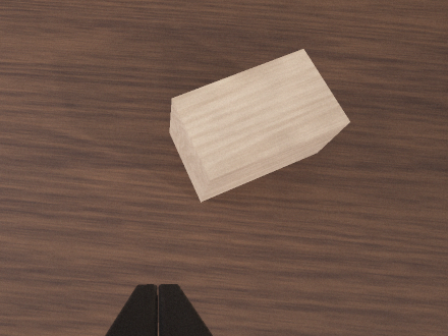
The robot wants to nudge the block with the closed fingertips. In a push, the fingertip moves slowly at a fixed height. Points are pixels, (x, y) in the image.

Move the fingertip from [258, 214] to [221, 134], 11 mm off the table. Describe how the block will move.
It slides, and turns clockwise by about 35° (seen from above).
